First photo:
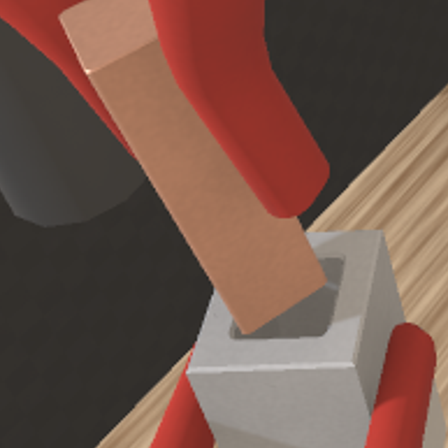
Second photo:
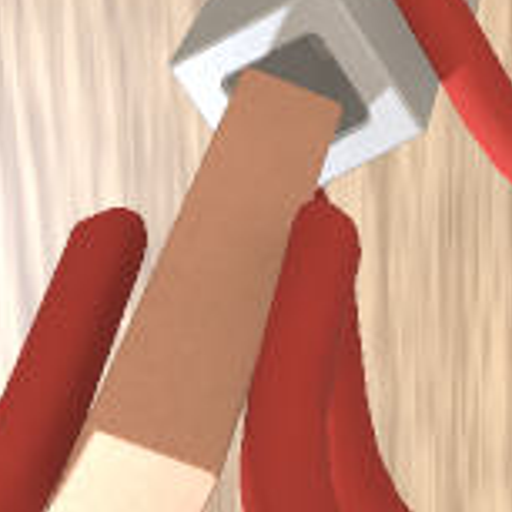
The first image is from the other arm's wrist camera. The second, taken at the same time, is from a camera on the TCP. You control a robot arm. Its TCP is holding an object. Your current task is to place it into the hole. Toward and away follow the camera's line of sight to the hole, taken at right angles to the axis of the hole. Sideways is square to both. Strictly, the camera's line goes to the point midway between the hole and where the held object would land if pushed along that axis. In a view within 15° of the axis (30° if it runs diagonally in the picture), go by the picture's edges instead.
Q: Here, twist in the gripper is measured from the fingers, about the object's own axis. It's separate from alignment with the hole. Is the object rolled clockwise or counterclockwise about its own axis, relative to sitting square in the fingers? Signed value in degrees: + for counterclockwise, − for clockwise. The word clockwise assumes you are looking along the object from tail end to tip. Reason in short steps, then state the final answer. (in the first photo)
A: Across its tip, its midline runs from (228, 305) to (311, 252)
Square in the fingers, that would run from (240, 317) to (298, 242)
So it's rolled about 28° clockwise
Answer: -28

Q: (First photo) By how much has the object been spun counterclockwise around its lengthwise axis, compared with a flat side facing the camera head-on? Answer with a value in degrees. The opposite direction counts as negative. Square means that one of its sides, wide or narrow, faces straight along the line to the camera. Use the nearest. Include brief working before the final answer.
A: Across its tip, its midline runs from (228, 305) to (311, 252)
Square to the camera, that would run from (228, 305) to (311, 253)
So it's rolled about 1° counterclockwise
Answer: 1

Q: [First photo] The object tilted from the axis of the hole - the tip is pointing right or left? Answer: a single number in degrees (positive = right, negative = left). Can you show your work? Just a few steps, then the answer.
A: Tip at (270, 278)
30 mm back along its center line: (174, 101)
If it were straight, that would be at (201, 80)
The difference has a component of 32.8 px left
At about 11.03 px/mm, that's 32.8 / 11.03 = 3.0 mm
Its tail end leans asin(3.0 / 30) = 6° that way, so its tip points right
Answer: 6

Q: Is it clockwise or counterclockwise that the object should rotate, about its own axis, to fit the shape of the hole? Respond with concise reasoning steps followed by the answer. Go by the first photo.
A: Across its tip, its midline runs from (228, 305) to (311, 252)
Matched to the hole, that would run from (226, 282) to (314, 275)
So it's rolled about 36° counterclockwise
Answer: clockwise

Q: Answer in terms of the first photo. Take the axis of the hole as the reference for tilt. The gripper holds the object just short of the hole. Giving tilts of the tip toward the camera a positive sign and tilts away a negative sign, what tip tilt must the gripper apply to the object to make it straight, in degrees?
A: +3°
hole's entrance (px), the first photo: (289, 294)
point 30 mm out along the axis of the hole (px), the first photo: (224, 102)
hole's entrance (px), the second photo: (296, 100)
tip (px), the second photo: (276, 124)
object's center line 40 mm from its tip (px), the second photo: (137, 479)
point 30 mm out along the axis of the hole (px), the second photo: (210, 300)
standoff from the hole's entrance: 3.0 mm
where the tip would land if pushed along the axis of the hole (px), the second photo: (283, 108)
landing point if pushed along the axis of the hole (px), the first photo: (276, 295)
